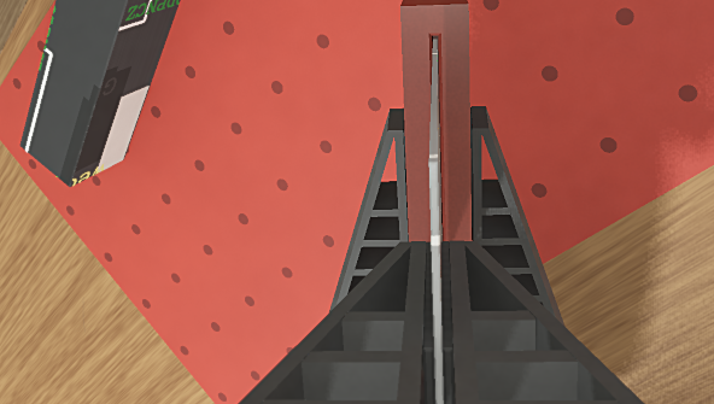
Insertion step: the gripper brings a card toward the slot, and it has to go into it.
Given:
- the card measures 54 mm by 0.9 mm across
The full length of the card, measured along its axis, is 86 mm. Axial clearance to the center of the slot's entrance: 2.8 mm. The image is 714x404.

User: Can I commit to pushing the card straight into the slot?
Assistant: Yes. It's lined up and straight, so slide it straight in.
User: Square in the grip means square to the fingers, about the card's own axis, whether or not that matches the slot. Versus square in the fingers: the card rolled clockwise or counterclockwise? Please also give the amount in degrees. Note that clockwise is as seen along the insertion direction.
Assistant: 0°
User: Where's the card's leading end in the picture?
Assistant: (438,160)
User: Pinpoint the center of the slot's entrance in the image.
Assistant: (438,157)
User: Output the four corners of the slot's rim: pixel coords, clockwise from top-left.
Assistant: (432,40), (438,40), (443,264), (437,264)
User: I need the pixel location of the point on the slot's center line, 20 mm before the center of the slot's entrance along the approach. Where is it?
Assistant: (438,187)
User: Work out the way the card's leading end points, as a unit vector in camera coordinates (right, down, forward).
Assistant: [0.06, -0.27, 0.96]
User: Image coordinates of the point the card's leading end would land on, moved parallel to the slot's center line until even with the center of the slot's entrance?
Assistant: (438,157)
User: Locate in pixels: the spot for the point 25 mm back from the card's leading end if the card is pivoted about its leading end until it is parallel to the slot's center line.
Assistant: (438,200)
